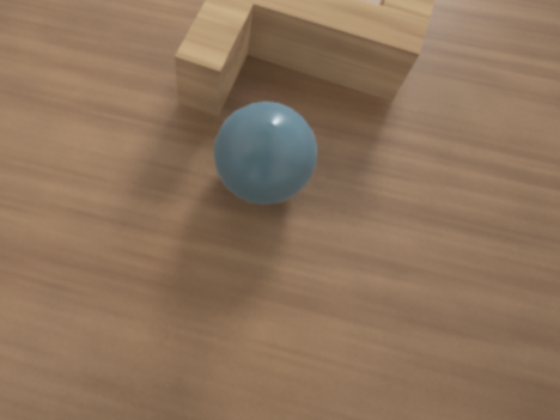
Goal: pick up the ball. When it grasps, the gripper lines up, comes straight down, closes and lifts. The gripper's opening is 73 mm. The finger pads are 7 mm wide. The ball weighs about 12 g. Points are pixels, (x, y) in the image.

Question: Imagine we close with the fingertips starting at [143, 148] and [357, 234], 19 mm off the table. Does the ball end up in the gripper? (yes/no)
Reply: no
